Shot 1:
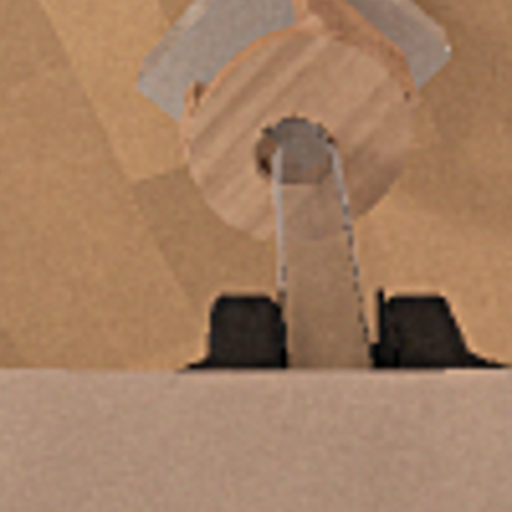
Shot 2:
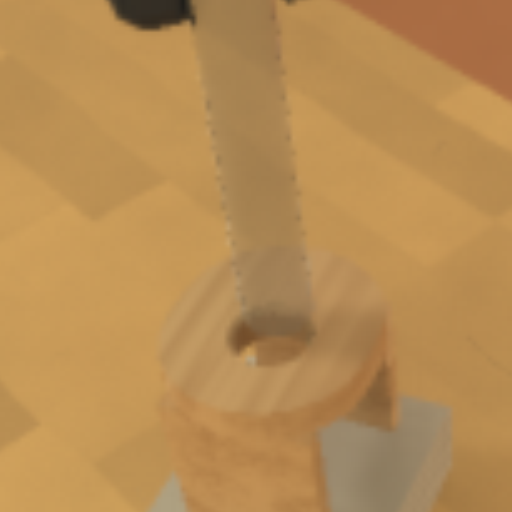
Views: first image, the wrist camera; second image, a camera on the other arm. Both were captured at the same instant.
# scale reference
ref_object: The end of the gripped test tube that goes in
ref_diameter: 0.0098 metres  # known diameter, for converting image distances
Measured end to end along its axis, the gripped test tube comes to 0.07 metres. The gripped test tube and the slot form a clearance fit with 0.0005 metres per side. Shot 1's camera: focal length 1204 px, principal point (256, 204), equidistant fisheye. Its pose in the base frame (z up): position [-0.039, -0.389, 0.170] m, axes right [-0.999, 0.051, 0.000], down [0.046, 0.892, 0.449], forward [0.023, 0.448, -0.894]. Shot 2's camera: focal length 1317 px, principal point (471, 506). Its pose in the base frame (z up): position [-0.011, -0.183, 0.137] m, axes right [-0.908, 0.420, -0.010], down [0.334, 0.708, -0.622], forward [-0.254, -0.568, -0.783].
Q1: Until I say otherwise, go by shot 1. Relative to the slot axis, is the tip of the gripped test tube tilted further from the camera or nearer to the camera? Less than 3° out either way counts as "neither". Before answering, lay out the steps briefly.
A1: If it were straight, the gripped test tube would be seen about 25° from end-on
It's seen about 25° from end-on
Its tail end leans 25 - 25 = 0°
Answer: neither
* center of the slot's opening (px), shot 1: (294, 155)
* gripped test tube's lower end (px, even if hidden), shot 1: (306, 162)
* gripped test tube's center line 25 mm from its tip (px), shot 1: (316, 245)
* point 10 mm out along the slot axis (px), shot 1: (296, 184)
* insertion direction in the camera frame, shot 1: [0.00, -0.45, 0.89]
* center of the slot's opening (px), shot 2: (270, 334)
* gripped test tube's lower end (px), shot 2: (278, 313)
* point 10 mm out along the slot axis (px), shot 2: (261, 280)
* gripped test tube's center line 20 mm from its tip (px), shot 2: (260, 196)
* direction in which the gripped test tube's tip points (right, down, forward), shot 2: [0.00, 0.63, 0.78]
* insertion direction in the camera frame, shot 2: [0.01, 0.62, 0.78]
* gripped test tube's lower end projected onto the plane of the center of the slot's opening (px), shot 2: (281, 330)
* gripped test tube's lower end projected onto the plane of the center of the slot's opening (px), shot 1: (305, 153)

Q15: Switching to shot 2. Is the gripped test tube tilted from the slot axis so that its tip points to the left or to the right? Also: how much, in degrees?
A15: left, 1°
